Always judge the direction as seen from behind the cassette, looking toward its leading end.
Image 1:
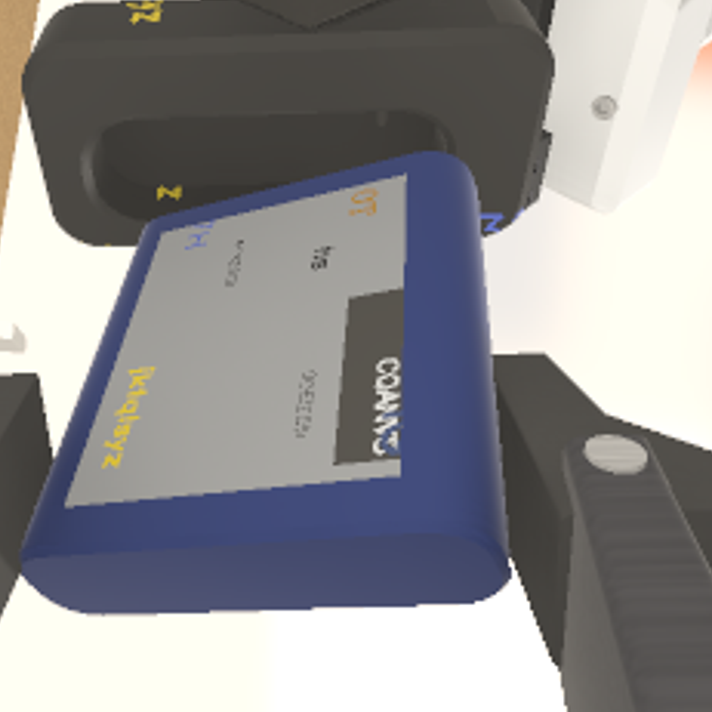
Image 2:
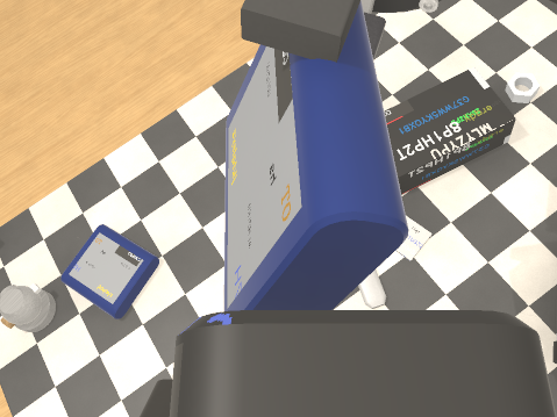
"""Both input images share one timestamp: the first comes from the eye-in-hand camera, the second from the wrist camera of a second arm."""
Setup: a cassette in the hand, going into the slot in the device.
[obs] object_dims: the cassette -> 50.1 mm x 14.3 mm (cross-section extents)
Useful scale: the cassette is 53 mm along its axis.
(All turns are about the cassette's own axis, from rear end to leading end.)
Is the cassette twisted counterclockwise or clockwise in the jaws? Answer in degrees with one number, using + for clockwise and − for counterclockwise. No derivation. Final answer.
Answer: -19.1

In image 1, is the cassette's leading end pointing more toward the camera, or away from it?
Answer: Away

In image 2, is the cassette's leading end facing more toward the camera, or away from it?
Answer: Toward
